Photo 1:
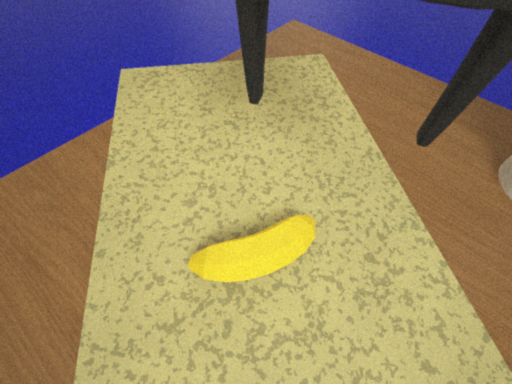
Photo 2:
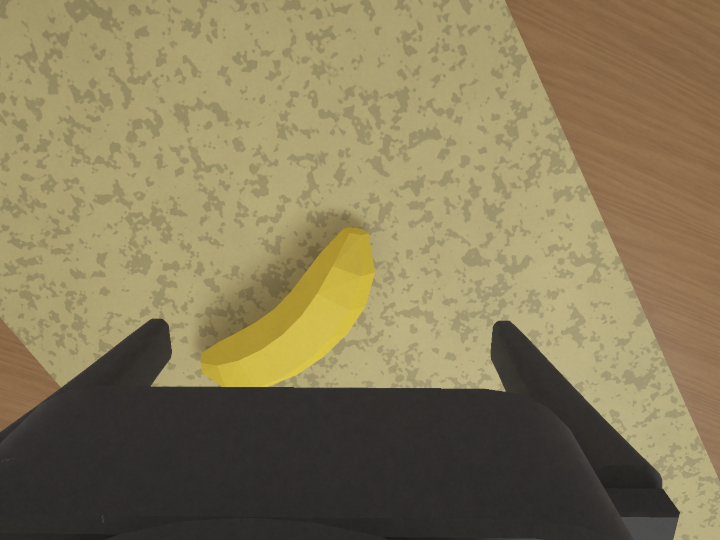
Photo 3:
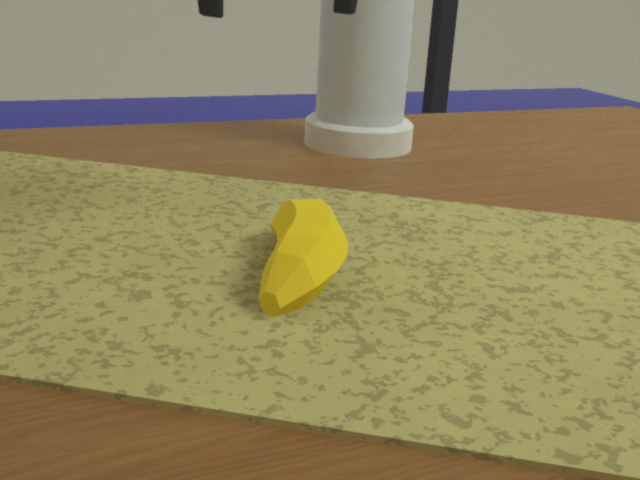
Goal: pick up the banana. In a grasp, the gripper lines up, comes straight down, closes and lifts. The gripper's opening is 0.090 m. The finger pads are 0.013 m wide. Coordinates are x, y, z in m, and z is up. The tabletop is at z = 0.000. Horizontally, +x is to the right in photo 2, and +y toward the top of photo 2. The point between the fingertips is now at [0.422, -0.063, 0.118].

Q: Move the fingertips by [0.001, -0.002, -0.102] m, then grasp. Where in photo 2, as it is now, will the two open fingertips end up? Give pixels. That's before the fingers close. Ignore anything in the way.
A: [249, 243] and [445, 244]

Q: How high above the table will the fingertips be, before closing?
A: 0.017 m

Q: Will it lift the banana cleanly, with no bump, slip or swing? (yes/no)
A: no
